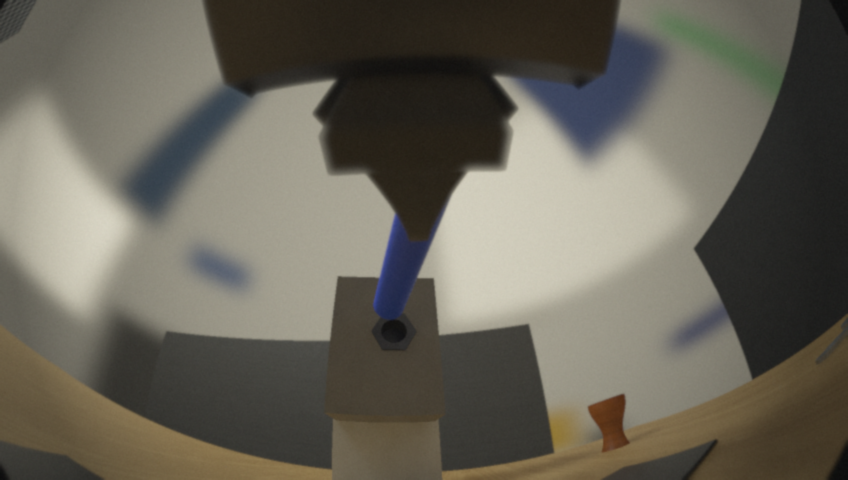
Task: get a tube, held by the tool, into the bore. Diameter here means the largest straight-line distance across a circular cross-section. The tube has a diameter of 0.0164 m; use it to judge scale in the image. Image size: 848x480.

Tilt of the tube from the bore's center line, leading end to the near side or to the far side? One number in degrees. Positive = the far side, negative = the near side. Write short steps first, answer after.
If it were straight, the tube would be seen about 28° from end-on
It's seen about 28° from end-on
Its tail end leans 28 - 28 = 0°
Answer: 0

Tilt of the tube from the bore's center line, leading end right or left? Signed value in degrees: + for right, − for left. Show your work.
Leading end at (388, 305)
50 mm back along its center line: (407, 249)
If it were straight, that would be at (389, 246)
The difference has a component of 17.8 px right
At about 2.49 px/mm, that's 17.8 / 2.49 = 7.1 mm
Its tail end leans asin(7.1 / 50) = 8° that way, so its leading end points left
Answer: -8

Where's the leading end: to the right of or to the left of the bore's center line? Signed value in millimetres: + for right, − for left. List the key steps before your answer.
Leading end at (388, 305), bore at (394, 330)
Gap along the axis ≈ 34.0 mm
Pushed straight in, it lands at (388, 330)
Its miss has a component of 5.4 px left
Scale that way ≈ 1.57 px/mm
Offset = 5.4 / 1.57 = 3.4 mm
Answer: -3.4

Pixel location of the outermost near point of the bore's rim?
(393, 342)

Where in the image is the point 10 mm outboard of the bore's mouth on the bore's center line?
(394, 324)

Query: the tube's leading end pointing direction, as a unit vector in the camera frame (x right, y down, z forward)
[-0.23, 0.64, 0.74]

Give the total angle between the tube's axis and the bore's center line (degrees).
8°
